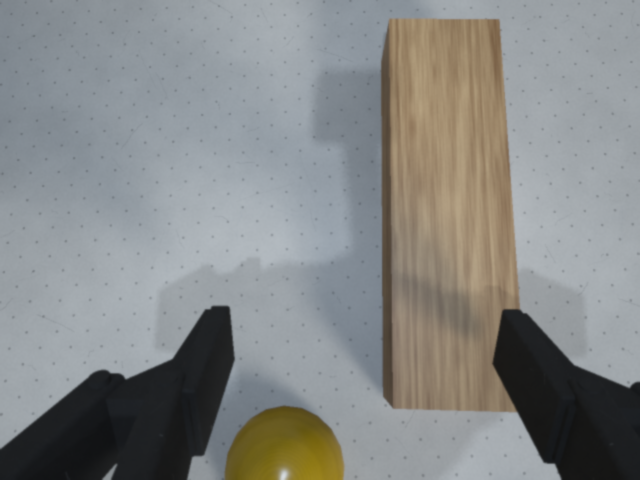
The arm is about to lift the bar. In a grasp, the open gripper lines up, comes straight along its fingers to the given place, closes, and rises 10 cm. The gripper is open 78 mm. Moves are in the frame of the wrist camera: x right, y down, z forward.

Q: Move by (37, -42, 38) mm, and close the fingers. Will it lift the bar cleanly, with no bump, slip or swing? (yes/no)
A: yes

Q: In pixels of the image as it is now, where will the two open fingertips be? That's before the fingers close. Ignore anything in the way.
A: (348, 202) and (552, 203)
